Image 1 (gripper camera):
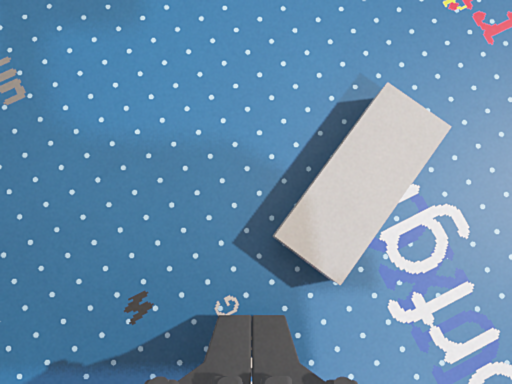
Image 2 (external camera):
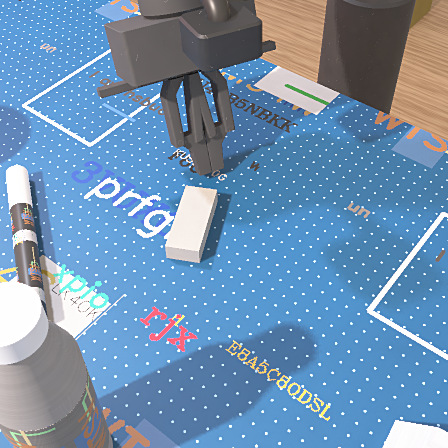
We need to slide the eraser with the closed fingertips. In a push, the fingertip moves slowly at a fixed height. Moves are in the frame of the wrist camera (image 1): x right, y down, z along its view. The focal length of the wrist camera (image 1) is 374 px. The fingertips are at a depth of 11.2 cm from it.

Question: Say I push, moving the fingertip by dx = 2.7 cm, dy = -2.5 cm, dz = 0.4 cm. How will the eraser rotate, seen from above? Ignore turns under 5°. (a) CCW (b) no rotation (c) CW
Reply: a
